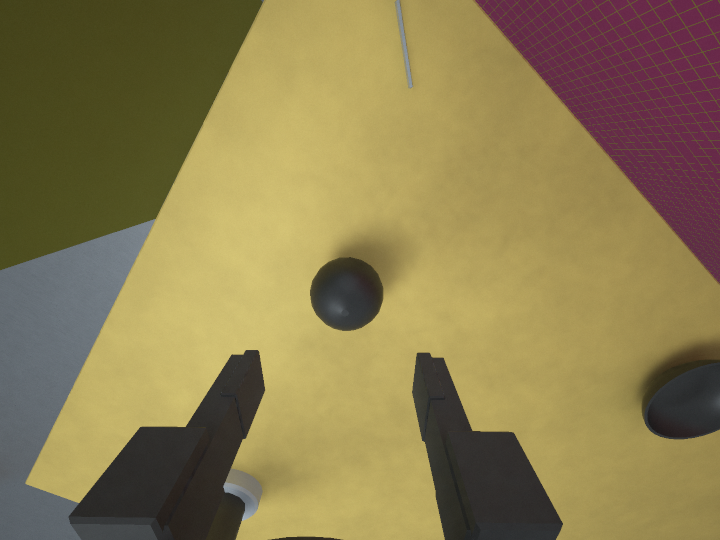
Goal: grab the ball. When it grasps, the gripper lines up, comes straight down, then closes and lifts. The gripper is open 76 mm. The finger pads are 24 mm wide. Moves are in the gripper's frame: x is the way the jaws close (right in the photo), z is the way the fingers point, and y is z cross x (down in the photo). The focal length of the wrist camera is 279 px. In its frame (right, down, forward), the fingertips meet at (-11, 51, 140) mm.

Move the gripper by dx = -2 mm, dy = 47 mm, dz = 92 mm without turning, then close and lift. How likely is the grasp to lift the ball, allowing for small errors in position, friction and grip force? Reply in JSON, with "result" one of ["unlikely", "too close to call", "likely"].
{"result": "unlikely"}
